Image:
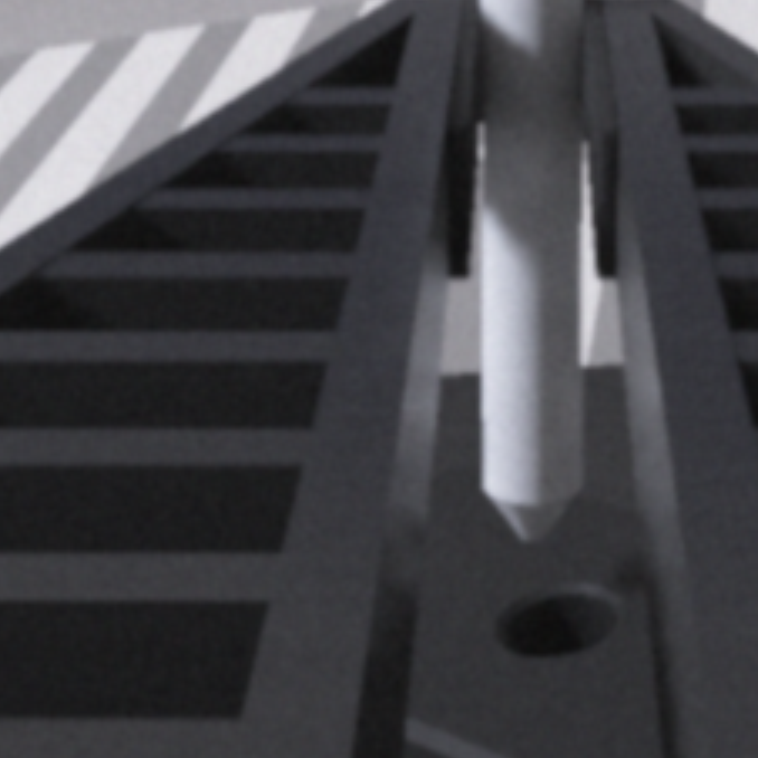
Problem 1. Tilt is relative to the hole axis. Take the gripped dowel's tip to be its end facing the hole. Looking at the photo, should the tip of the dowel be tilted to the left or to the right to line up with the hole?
To the right.

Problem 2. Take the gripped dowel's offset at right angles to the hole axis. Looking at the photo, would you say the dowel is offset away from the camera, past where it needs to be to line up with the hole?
Yes

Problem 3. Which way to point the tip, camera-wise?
Away from the camera.

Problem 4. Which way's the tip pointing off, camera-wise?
Toward the camera.

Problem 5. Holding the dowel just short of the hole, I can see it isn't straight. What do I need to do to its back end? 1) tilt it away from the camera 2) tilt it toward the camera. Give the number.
2

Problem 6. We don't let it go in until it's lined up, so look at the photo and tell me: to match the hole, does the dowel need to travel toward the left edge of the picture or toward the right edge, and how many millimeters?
Toward the right edge, 0.6 mm
